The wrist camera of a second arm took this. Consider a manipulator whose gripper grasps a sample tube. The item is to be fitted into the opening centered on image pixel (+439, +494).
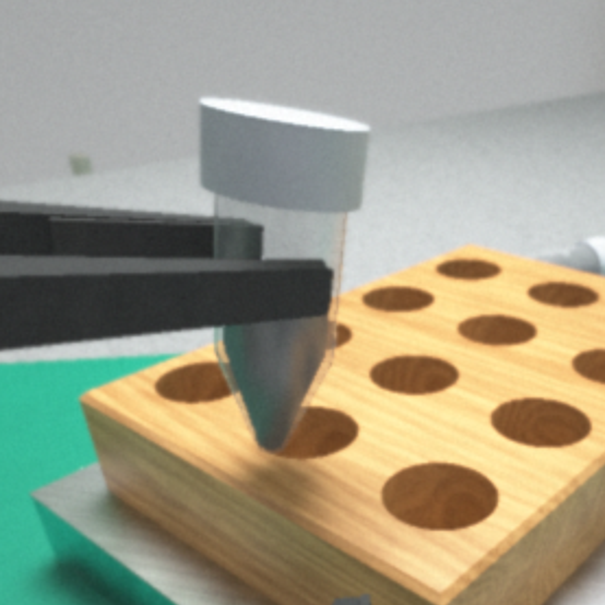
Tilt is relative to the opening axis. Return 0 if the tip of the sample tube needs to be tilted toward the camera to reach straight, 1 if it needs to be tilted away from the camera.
1
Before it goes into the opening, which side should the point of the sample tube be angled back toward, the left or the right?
It should be angled back toward the right.
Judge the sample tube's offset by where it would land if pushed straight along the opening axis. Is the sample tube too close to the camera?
No.
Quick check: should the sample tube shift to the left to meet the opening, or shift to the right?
It should shift to the right.
